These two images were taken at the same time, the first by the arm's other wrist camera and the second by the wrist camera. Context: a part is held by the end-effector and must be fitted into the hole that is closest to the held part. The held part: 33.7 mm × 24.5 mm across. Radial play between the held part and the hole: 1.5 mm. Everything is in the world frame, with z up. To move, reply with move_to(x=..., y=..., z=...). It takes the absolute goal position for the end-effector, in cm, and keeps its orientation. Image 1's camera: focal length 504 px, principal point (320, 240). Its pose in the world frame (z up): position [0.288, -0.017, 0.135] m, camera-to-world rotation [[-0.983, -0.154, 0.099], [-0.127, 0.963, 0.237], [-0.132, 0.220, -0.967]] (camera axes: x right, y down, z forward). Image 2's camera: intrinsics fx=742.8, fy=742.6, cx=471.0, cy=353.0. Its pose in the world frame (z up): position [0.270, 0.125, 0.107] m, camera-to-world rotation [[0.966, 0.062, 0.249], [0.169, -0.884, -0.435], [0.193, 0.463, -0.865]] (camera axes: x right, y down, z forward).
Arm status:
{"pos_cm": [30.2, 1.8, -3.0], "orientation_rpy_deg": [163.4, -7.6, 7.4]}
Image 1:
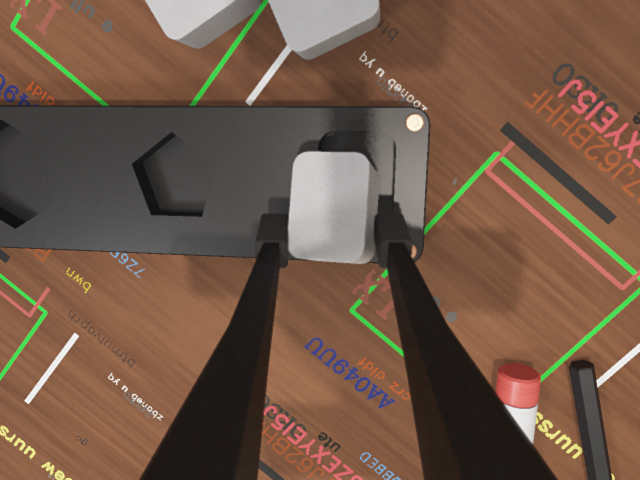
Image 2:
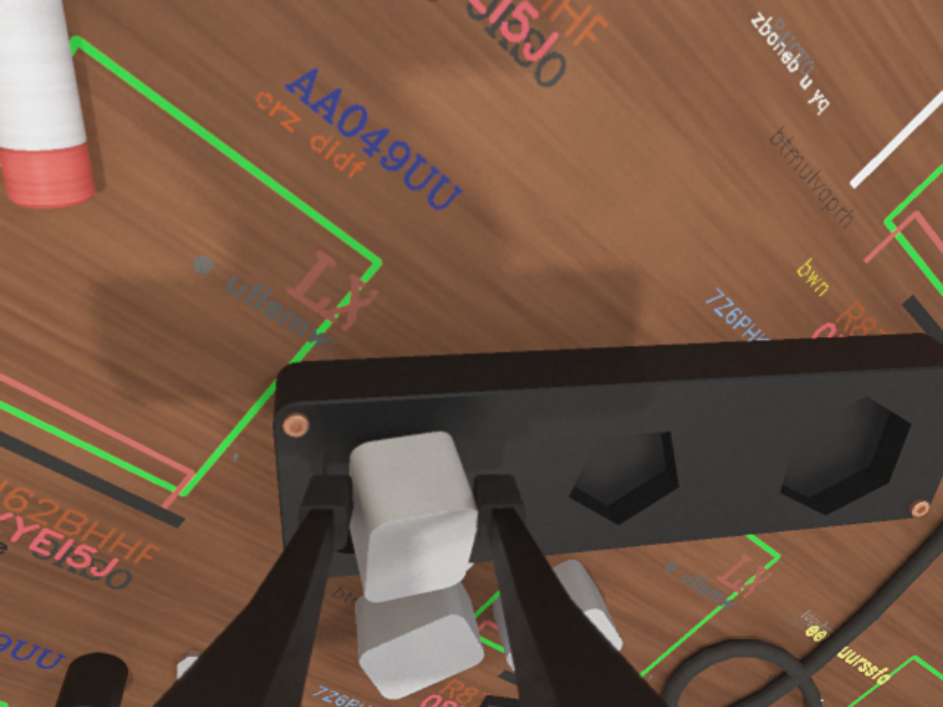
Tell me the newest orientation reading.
[163.4, -7.6, 7.4]
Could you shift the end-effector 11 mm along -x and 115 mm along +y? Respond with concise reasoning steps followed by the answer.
Now at [30.2, 1.8, -3.0]
Move by [-1.1, 11.5, 0.0]
x: 30.2 - 1.1 = 29.1
y: 1.8 + 11.5 = 13.3
z: -3.0 + 0.0 = -3.0
Answer: move_to(x=29.1, y=13.3, z=-3.0)
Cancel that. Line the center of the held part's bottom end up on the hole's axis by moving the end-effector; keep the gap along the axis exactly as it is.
move_to(x=29.9, y=0.7, z=-3.0)
